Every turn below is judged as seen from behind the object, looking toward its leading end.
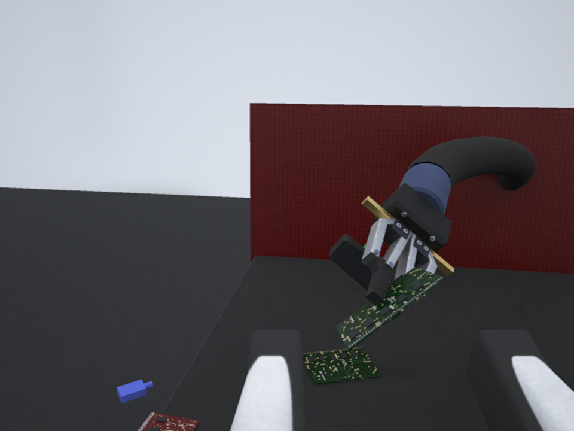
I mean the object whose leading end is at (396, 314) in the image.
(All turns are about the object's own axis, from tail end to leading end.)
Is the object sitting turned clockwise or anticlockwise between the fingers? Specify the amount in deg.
anticlockwise, 13.1°
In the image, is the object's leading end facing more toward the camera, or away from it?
toward
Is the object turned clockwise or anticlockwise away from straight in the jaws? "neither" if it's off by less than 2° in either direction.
anticlockwise
